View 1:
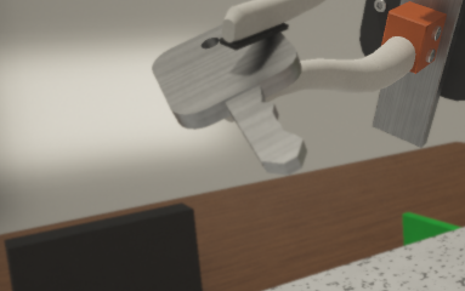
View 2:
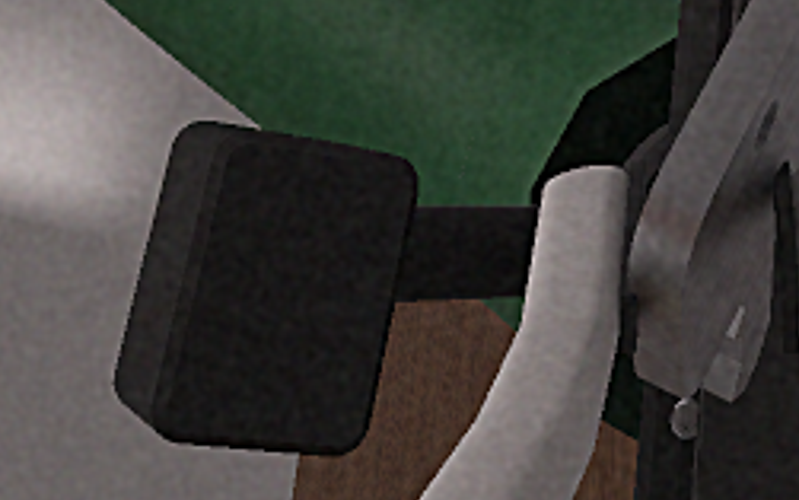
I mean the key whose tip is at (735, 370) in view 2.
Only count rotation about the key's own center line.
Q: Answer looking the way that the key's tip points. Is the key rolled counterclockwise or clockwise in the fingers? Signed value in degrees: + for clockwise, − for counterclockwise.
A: +26
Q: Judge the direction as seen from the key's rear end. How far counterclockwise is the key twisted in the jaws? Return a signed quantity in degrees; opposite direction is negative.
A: -26
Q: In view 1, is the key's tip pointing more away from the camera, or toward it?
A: Toward
